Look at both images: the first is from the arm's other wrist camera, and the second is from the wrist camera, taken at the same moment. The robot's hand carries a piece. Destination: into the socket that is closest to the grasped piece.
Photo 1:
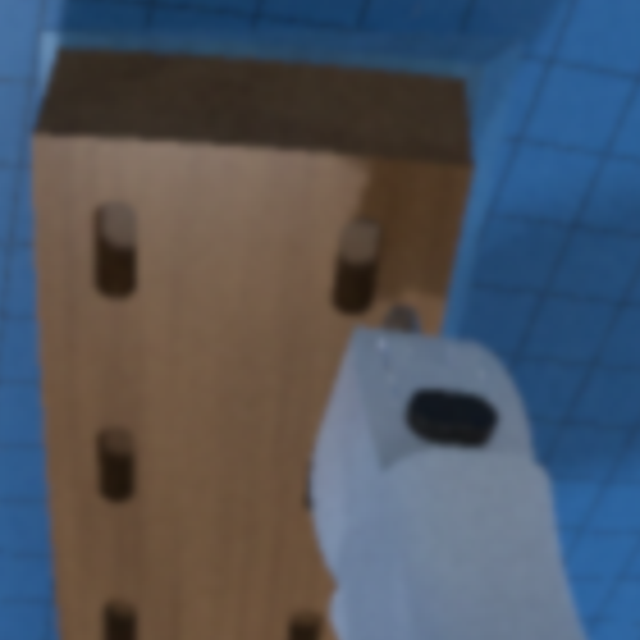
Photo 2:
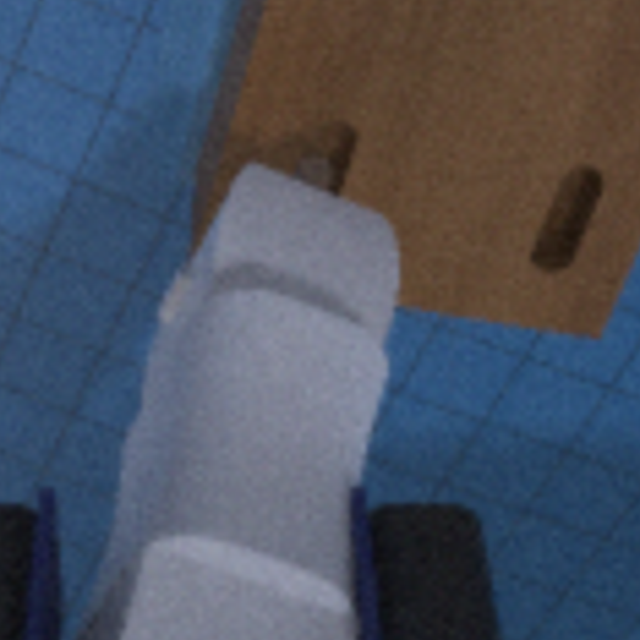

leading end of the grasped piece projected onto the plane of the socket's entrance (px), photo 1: (386, 290)
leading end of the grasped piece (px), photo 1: (388, 346)

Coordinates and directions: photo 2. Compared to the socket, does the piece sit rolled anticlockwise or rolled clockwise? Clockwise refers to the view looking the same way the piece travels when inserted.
clockwise

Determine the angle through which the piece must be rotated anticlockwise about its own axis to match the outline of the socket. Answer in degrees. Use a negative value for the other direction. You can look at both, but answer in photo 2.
9
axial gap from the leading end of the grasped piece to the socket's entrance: 8.3 mm
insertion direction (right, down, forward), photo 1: [-0.05, -0.80, 0.60]
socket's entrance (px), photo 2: (322, 175)
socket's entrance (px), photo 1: (357, 268)

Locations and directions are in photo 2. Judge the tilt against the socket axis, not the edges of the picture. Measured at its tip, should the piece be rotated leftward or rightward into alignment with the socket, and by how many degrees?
Leftward, 8°
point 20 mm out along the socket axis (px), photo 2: (328, 314)
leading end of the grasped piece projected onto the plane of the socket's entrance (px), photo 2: (294, 146)
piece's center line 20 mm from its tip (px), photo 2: (264, 354)
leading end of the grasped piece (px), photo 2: (296, 200)
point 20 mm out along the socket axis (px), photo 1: (358, 412)

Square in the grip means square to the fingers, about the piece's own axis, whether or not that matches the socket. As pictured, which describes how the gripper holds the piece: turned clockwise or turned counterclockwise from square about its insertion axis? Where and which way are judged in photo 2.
It's held turned clockwise from square.

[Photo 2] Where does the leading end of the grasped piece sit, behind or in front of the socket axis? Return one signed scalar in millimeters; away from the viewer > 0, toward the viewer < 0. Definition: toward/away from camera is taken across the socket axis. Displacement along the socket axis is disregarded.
-3.3

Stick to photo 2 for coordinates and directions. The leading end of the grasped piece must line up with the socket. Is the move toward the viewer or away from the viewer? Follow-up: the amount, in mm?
3.3 mm away

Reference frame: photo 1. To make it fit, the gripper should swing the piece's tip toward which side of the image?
Right

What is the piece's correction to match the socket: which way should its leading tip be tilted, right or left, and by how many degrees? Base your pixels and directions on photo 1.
Right, 7 degrees

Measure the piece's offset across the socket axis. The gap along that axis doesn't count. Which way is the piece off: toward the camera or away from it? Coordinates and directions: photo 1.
Away from the camera, 2.9 mm.

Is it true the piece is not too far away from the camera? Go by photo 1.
No

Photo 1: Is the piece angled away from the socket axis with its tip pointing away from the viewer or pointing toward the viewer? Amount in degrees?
2° away
